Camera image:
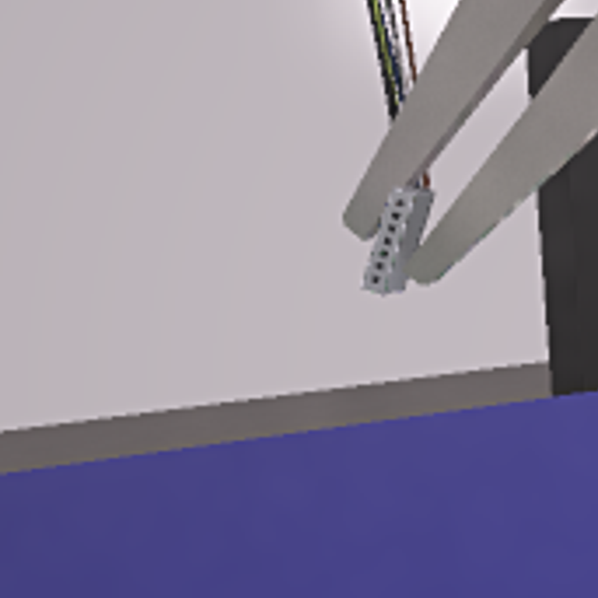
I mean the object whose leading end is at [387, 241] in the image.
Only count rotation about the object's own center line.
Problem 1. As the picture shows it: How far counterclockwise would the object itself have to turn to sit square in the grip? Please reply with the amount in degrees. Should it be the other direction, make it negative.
-19.6
